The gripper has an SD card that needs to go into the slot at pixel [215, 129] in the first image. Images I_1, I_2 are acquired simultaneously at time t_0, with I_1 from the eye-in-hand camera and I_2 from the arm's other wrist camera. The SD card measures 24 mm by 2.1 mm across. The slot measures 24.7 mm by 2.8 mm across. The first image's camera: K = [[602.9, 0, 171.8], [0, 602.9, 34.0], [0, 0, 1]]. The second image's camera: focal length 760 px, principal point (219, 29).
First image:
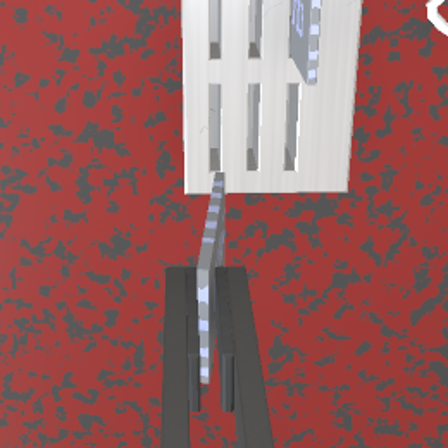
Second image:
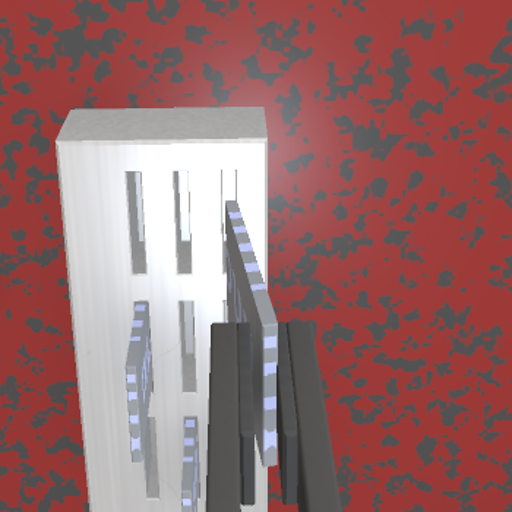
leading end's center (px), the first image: (220, 219)
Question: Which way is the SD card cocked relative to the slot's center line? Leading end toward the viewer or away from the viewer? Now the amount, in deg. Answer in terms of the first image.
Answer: 1 degree away
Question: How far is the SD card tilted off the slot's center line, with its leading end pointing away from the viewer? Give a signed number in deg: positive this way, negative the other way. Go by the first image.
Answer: 1
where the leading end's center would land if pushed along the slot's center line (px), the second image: (231, 185)
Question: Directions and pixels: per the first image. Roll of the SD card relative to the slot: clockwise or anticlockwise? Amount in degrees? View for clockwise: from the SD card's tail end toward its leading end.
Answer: 0 degrees
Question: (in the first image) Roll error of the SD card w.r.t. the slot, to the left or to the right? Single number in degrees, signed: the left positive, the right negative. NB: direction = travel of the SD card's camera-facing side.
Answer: 0
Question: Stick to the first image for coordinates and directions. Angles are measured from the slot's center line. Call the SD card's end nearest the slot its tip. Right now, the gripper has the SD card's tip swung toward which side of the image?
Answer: Right
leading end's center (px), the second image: (231, 260)
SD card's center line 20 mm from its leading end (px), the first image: (210, 281)
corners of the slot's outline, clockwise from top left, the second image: (221, 171), (235, 171), (236, 273), (223, 273)
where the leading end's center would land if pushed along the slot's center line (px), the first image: (213, 160)
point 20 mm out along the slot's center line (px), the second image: (229, 282)
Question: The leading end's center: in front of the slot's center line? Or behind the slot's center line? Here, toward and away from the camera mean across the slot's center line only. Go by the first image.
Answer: behind
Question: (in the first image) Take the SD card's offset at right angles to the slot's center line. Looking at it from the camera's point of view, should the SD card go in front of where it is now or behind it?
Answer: front
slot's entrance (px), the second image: (229, 223)
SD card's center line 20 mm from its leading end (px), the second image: (253, 338)
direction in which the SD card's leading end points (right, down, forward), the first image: [0.16, -0.29, 0.94]
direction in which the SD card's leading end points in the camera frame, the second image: [-0.15, -0.30, 0.94]
